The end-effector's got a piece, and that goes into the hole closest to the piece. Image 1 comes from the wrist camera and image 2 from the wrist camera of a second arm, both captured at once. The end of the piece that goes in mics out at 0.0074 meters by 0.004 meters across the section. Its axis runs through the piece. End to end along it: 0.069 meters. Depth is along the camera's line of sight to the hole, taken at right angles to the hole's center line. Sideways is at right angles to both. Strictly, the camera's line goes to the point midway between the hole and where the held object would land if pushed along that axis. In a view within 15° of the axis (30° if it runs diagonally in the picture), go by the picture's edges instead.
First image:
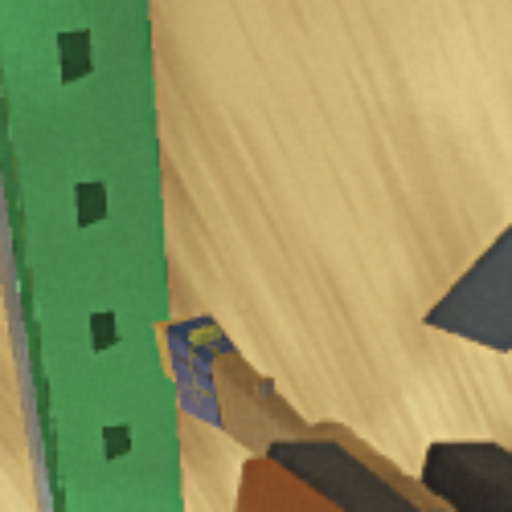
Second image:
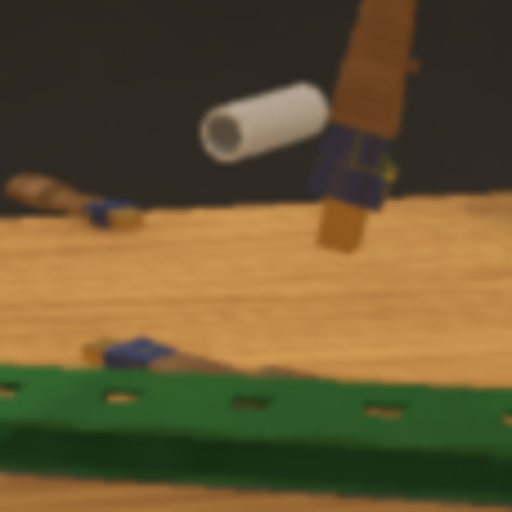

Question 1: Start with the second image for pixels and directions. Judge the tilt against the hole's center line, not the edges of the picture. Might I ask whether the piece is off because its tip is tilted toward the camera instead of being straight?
No
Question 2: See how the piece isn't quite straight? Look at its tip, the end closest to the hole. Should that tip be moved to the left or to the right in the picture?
Right
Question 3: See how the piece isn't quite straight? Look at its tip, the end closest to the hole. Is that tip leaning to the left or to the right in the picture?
Left
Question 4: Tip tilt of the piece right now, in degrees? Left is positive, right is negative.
+17°
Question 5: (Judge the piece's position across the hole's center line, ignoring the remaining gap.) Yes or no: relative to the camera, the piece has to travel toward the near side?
Yes
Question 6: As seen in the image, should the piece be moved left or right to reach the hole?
Right
